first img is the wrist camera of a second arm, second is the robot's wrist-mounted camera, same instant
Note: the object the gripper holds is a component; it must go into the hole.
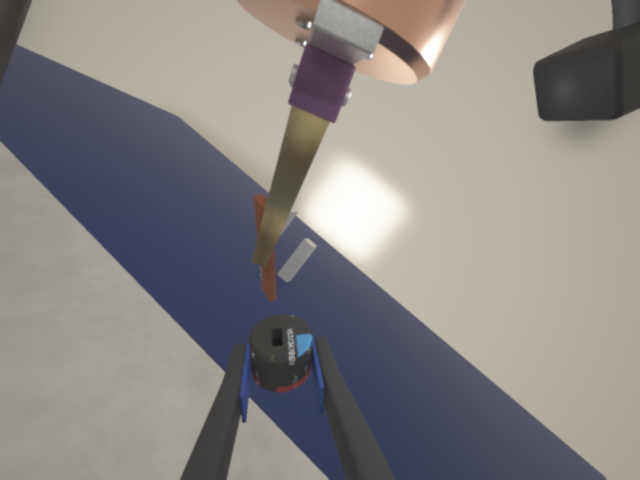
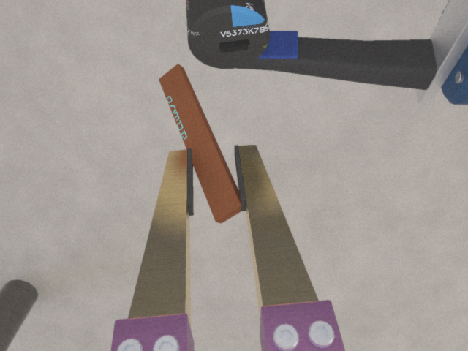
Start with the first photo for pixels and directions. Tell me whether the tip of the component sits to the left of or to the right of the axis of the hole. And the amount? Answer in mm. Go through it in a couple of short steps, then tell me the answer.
Tip at (269, 293), hole at (276, 336)
Gap along the axis ≈ 7.3 mm
Pushed straight in, it lands at (269, 303)
Its miss has a component of 5.6 px to the left
Scale that way ≈ 1.78 px/mm
Offset = 5.6 / 1.78 = 3.1 mm
Answer: left, 3.1 mm
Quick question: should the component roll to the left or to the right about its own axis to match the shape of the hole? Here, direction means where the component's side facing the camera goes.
left
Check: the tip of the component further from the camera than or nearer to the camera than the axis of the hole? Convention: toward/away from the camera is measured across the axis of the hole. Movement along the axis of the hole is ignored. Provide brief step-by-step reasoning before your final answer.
The first photo: tip at (269, 293), hole at (276, 336)
The second photo: tip at (171, 73), hole at (234, 46)
Let g be the gap along the axis, d the offset away from the first photo's camera, and s the offset to the right in the first photo
s ≈ -3.2 mm
In the first photo it looks 24.9 mm out along the axis: 0.7 g + 0.72 d + 0.01 s = 24.9
In the second photo it looks -27.6 mm across the axis (right is positive): -1.0 d - 0.01 s = -27.6
Solving: g = 7.2 mm, d = 27.6 mm
Answer: further
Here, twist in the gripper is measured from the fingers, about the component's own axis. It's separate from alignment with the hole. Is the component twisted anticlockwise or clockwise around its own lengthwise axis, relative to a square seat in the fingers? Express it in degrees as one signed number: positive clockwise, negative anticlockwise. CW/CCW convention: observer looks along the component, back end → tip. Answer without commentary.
-31
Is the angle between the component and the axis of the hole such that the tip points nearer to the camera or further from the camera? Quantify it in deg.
further, 17 deg
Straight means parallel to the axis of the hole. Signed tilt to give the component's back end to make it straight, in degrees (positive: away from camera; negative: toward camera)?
+17°
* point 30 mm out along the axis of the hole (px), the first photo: (274, 291)
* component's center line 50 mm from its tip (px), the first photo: (265, 232)
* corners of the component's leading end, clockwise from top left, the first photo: (261, 288), (268, 285), (276, 298), (270, 302)
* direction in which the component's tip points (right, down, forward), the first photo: [-0.09, 0.72, 0.69]
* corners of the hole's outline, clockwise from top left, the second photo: (218, 42), (249, 39), (249, 49), (220, 53)
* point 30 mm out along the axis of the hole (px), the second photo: (241, 104)
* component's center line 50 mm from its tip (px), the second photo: (212, 171)
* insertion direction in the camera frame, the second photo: [-0.09, -0.89, 0.45]
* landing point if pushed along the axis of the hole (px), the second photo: (170, 60)
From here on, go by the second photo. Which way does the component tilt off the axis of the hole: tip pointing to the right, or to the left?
left
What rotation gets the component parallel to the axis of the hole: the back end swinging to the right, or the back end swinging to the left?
left
